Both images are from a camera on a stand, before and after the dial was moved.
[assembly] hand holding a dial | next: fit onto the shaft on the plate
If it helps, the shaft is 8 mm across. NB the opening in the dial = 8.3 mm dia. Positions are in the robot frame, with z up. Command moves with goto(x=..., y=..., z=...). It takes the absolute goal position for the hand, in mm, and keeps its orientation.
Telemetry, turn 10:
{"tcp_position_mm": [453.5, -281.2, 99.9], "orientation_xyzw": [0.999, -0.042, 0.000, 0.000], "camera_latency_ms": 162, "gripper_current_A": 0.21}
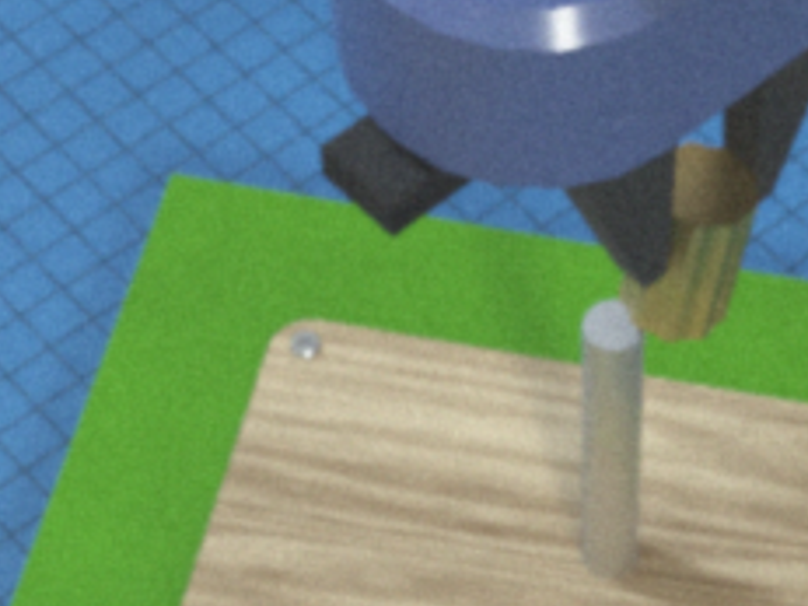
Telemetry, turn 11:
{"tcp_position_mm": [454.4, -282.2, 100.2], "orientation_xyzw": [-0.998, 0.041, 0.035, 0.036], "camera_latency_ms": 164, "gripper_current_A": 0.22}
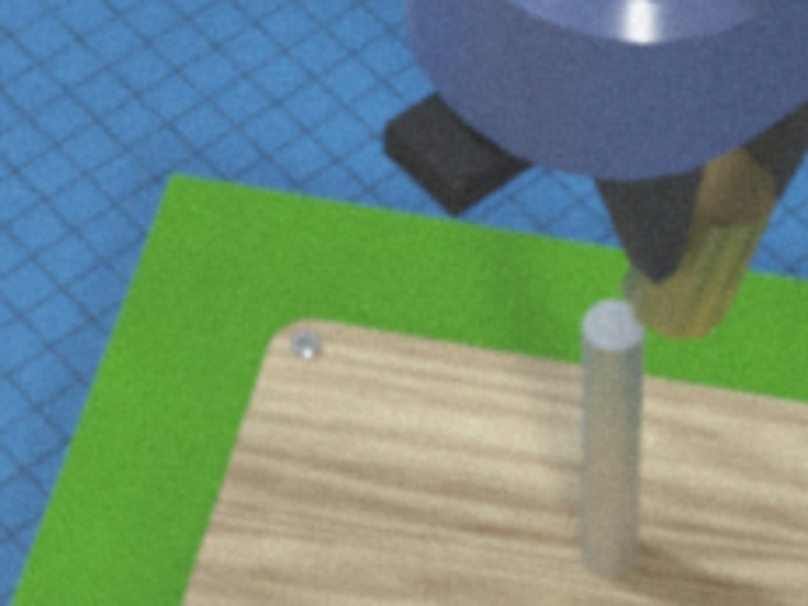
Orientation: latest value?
[-0.998, 0.041, 0.035, 0.036]
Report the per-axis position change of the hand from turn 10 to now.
[0.9, -1.0, 0.3]
